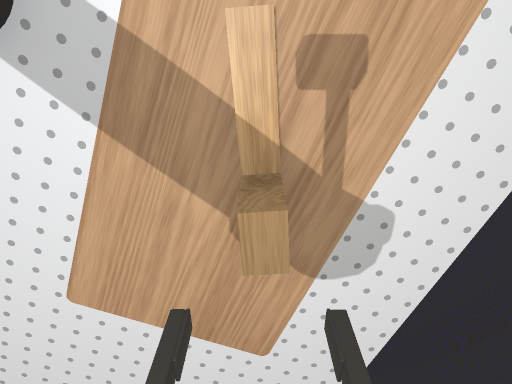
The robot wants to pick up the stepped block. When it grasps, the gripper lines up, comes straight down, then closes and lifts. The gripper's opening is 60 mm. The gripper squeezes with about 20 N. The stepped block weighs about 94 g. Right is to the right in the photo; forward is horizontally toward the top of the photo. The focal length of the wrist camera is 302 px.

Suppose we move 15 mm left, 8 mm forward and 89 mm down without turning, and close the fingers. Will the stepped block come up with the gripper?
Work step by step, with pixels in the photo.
Open fingertips: (194, 208) and (279, 208)
Their height above the table: 53 mm
Way in: a finger hits the stepped block at (282, 216).
Answer: No
